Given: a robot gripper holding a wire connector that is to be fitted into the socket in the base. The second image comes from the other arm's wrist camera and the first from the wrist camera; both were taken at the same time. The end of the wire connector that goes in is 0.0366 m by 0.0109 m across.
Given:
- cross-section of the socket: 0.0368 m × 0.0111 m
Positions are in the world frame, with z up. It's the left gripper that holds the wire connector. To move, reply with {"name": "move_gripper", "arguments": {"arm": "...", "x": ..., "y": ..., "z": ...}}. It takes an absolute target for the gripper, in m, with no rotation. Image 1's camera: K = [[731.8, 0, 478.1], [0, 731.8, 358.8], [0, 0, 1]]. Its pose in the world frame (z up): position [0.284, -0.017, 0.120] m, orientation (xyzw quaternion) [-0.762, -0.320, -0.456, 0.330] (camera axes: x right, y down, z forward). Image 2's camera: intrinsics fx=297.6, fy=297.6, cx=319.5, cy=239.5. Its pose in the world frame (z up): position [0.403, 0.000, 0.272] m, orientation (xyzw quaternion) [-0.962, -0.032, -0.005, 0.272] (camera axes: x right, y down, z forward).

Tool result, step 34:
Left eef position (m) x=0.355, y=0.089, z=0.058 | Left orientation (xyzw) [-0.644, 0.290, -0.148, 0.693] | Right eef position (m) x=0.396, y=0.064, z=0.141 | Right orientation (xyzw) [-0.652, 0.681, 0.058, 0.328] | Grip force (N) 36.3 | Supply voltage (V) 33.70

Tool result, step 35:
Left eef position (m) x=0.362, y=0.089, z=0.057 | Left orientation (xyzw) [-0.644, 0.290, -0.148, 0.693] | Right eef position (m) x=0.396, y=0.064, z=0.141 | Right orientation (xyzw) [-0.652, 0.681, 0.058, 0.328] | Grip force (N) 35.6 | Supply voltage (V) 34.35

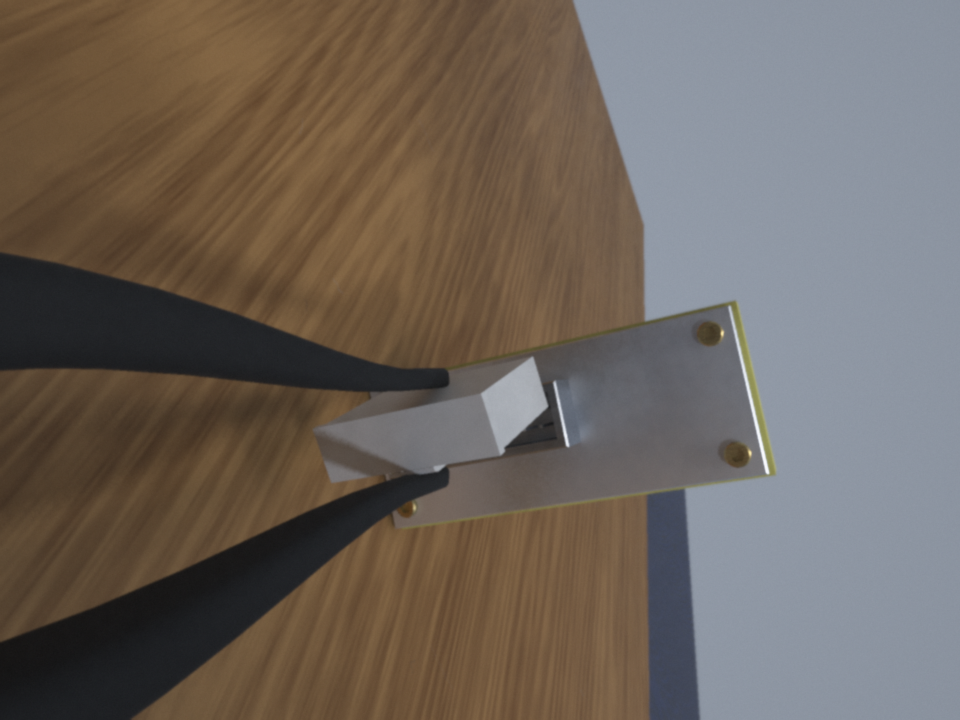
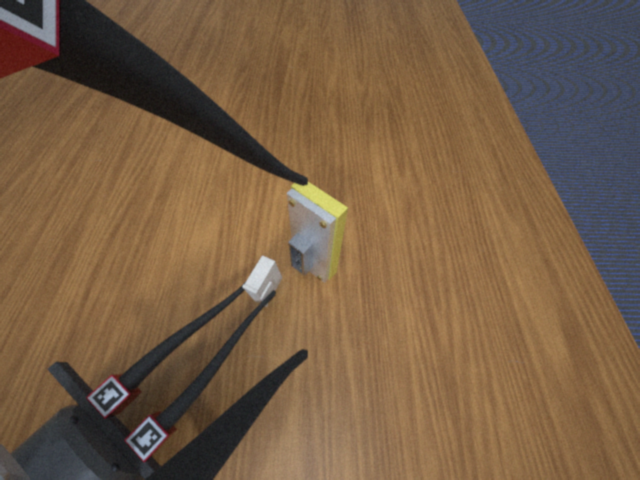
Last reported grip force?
35.6 N

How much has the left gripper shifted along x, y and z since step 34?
x=0.007, y=0.000, z=-0.001
